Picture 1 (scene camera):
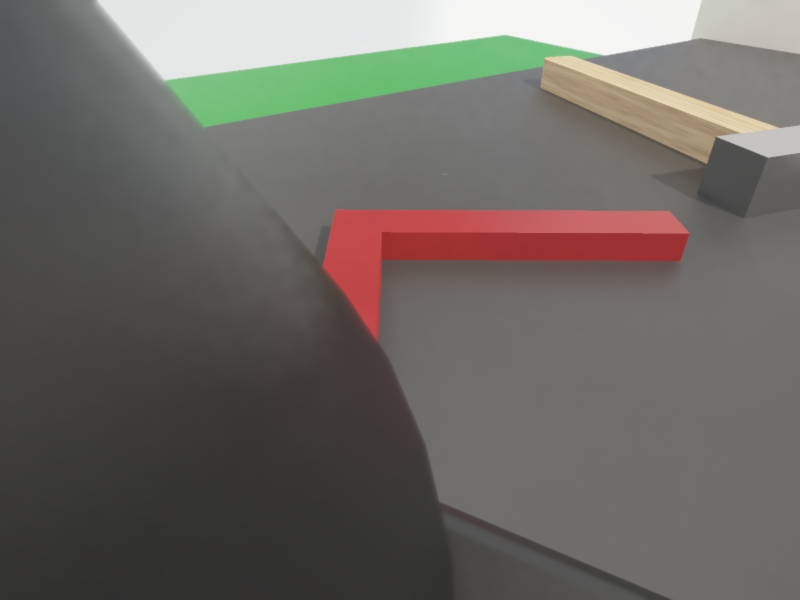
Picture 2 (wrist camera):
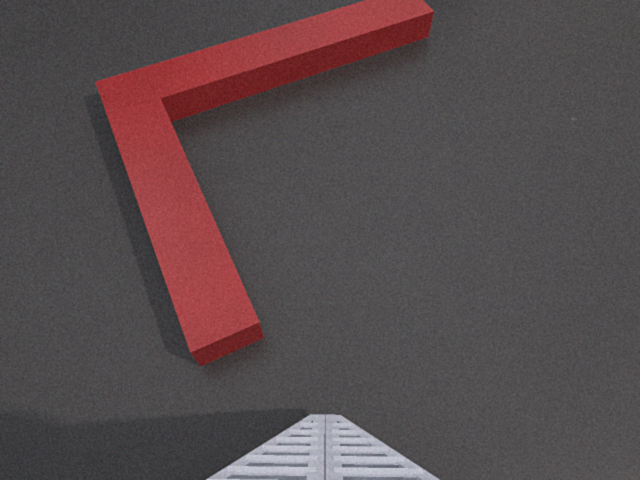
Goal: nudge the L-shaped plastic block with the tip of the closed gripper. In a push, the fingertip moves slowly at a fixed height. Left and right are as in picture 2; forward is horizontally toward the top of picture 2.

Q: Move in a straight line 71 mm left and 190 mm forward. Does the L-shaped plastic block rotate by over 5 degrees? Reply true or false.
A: true
